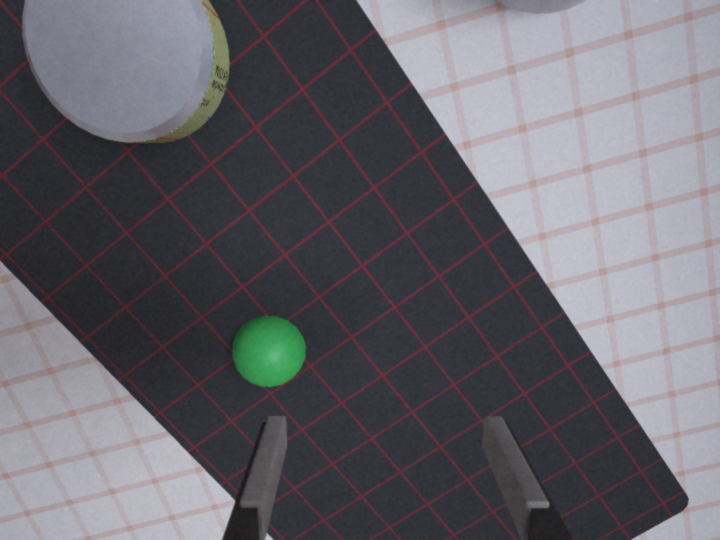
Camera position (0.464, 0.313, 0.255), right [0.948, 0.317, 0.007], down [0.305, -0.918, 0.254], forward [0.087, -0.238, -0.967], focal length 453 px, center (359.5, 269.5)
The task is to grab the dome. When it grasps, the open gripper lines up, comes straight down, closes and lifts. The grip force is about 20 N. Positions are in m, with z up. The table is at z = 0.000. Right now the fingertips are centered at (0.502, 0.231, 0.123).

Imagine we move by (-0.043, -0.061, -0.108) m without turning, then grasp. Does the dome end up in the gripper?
No.

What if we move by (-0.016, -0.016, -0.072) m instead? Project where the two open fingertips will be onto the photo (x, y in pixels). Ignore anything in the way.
(268, 360) and (401, 361)

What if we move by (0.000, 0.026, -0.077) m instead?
(325, 290) and (460, 291)
